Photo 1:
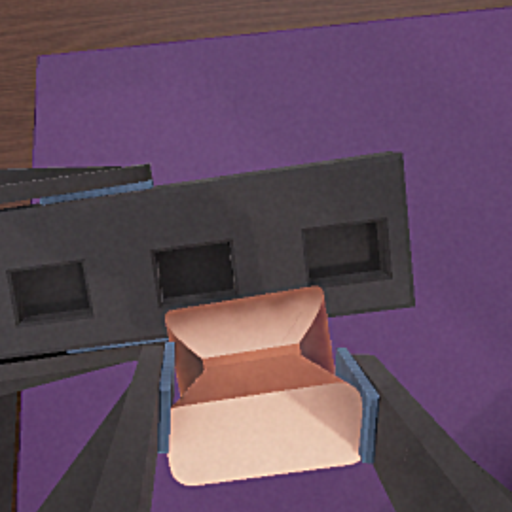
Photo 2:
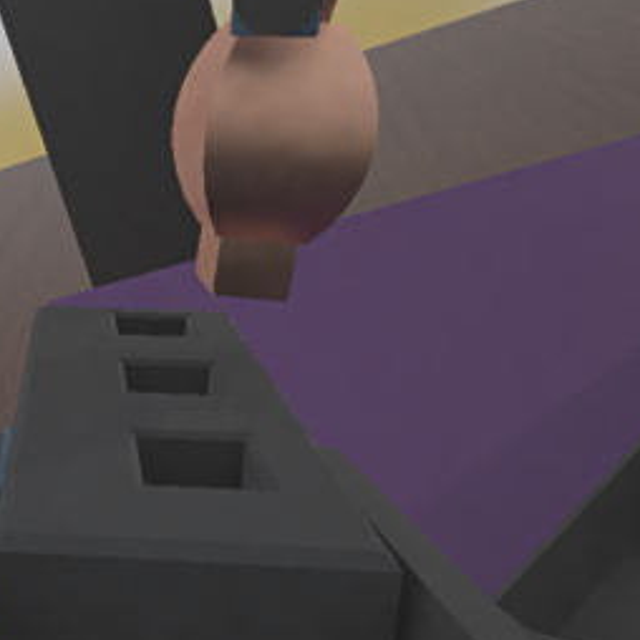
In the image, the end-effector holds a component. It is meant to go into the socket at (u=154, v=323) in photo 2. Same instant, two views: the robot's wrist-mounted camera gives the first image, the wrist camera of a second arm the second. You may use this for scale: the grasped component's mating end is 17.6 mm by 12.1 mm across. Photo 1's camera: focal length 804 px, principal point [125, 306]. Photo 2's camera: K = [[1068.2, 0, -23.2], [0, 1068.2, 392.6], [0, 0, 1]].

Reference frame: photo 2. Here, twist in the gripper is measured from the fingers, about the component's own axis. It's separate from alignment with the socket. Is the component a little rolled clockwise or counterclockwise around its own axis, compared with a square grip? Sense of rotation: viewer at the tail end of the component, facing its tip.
Counterclockwise
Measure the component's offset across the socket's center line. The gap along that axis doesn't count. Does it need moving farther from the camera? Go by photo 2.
Yes.
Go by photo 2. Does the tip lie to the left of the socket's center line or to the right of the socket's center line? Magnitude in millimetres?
Right, 14.4 mm
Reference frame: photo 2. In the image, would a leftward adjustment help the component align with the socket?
Yes
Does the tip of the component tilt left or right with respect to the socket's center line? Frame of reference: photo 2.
Left
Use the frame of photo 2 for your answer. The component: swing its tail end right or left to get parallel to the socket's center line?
Left
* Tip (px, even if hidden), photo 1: [246, 320]
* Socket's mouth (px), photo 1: [346, 254]
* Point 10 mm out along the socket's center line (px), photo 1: [354, 259]
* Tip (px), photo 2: [239, 287]
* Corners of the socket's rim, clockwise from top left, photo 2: [115, 312], [186, 314], [197, 336], [118, 333]
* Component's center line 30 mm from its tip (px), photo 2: [270, 101]
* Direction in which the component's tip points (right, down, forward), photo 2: [-0.09, 0.95, 0.30]
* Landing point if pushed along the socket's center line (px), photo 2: [232, 360]
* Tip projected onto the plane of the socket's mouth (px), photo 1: [243, 309]
